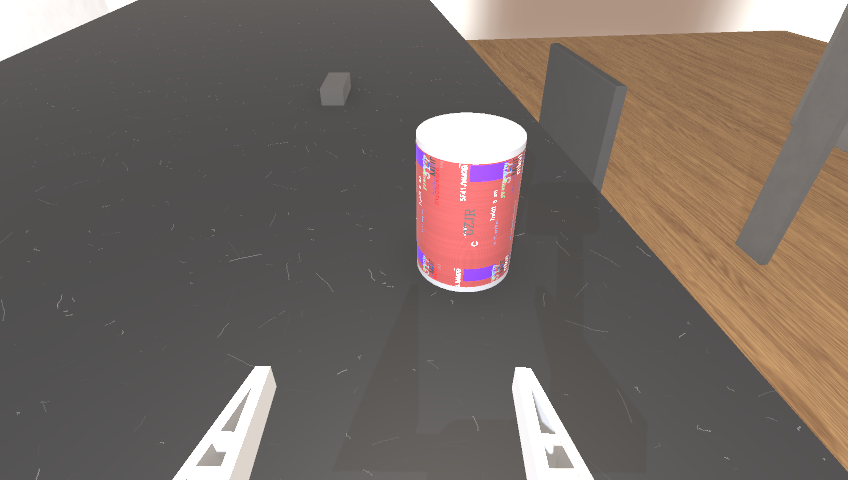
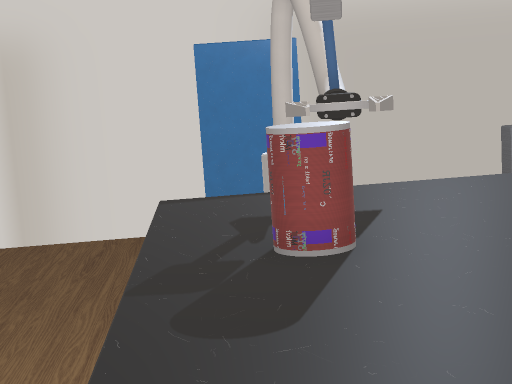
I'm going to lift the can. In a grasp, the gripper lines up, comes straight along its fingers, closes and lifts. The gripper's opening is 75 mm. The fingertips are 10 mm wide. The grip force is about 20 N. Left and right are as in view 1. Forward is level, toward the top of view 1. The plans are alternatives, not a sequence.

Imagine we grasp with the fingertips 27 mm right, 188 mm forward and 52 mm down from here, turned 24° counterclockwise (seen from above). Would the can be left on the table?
Yes.

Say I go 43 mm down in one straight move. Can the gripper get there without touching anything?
Yes.

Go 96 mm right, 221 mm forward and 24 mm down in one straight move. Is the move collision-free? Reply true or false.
false
